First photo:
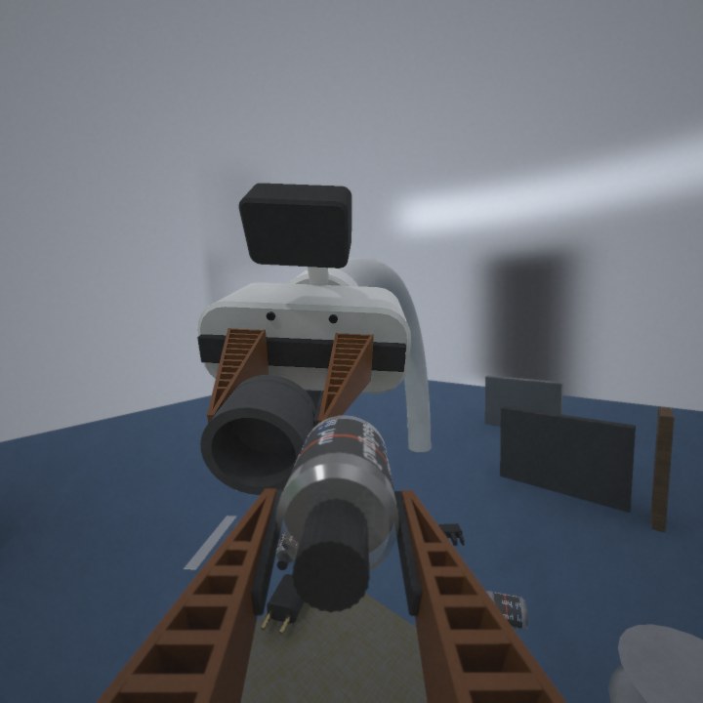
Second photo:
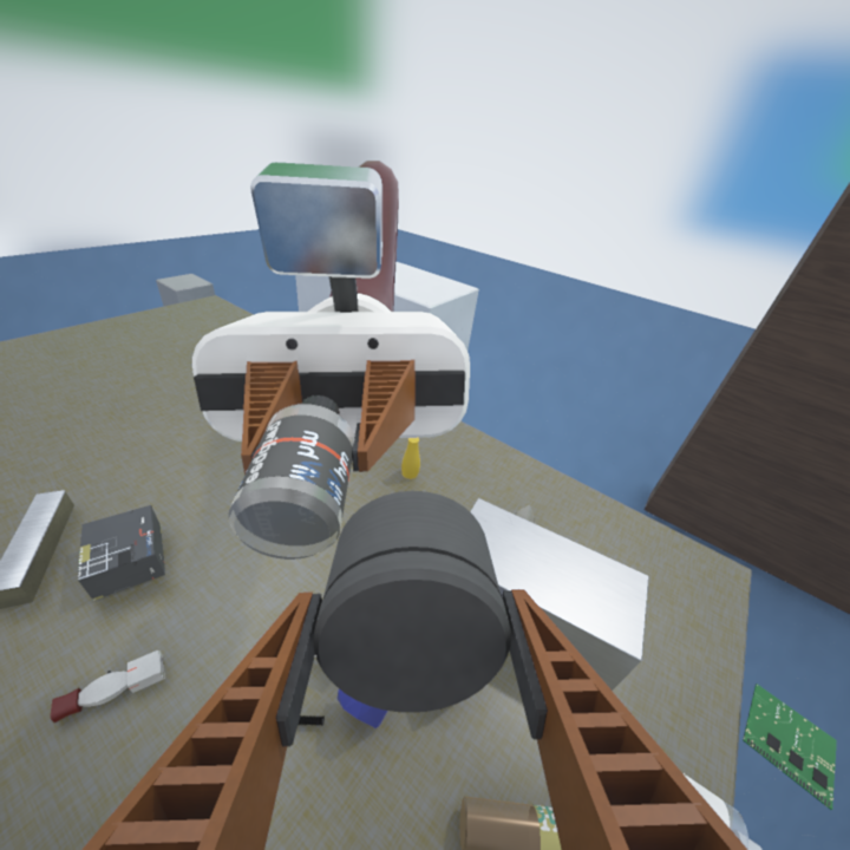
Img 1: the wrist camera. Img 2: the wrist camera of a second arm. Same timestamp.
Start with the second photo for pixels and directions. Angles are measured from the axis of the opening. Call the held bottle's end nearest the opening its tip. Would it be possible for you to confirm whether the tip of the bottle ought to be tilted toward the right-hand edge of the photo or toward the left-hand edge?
It ought to be tilted toward the left-hand edge.

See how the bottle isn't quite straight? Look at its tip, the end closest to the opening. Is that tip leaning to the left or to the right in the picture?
Right

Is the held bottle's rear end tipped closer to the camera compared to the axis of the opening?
yes

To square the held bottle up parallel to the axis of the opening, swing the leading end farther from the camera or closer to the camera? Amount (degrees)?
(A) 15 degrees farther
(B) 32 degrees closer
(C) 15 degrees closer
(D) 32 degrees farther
C

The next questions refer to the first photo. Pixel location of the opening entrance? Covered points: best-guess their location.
(253, 454)

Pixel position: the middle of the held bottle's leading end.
(345, 453)

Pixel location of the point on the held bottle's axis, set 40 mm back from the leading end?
(334, 546)

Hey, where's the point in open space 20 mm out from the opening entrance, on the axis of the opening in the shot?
(229, 504)

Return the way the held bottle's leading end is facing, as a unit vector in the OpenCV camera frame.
[0.03, -0.11, 0.99]

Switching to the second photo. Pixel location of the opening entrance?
(412, 555)

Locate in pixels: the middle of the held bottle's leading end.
(283, 532)

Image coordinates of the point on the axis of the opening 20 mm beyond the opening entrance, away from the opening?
(412, 505)

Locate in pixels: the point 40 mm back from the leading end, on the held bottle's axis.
(316, 425)

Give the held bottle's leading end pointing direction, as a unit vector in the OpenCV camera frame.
[0.03, 0.61, -0.79]

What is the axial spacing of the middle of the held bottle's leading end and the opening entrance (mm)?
3 mm

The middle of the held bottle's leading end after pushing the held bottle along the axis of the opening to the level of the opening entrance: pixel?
(279, 540)

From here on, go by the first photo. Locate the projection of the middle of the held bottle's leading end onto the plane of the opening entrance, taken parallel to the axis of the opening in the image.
(345, 447)
